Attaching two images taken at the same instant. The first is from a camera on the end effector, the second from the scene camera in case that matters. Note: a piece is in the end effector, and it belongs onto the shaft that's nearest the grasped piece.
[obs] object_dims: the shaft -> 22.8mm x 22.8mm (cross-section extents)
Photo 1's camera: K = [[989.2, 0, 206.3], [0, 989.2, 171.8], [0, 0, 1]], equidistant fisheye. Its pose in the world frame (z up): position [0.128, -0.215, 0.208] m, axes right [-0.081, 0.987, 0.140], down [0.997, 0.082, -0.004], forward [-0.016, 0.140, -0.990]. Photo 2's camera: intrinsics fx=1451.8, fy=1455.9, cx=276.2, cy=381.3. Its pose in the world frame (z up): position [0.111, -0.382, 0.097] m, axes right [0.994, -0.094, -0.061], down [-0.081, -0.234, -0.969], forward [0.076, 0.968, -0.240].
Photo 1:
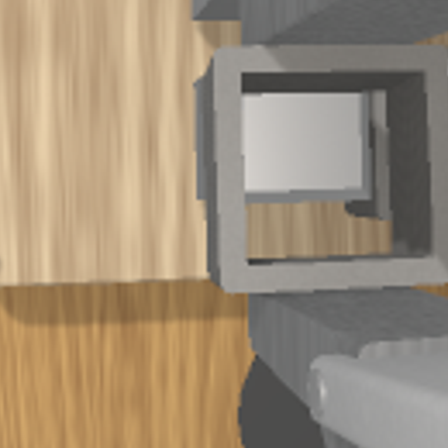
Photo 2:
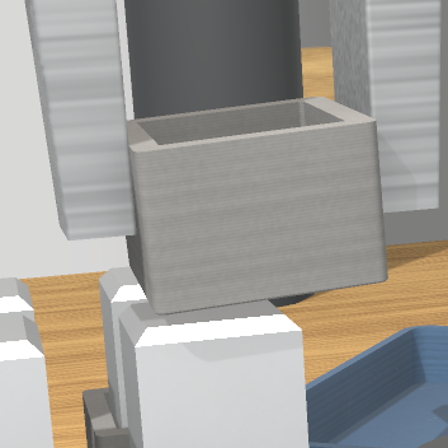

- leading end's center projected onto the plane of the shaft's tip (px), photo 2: [254, 304]
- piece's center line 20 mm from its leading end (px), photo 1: [336, 166]
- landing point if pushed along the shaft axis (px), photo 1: [302, 174]
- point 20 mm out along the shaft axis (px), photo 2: [194, 166]
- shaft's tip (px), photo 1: [302, 129]
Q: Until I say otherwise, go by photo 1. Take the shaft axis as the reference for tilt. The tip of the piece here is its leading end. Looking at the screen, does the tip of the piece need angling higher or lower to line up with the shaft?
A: Higher
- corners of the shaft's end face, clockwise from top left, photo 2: [132, 303], [257, 291], [283, 314], [146, 327]
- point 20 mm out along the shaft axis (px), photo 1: [337, 122]
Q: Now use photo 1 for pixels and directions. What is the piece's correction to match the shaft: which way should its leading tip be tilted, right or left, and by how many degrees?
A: Left, 4 degrees
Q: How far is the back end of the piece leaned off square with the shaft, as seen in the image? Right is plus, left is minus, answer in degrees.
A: -4°
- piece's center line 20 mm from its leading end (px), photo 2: [237, 131]
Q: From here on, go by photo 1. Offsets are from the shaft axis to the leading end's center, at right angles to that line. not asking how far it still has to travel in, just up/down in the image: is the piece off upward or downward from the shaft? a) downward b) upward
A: a
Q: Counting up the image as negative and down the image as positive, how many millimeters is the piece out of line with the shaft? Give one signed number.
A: +7.0 mm
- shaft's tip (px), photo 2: [205, 308]
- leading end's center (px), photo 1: [309, 174]
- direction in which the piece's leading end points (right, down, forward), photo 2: [0.10, 0.95, 0.31]
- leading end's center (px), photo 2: [252, 273]
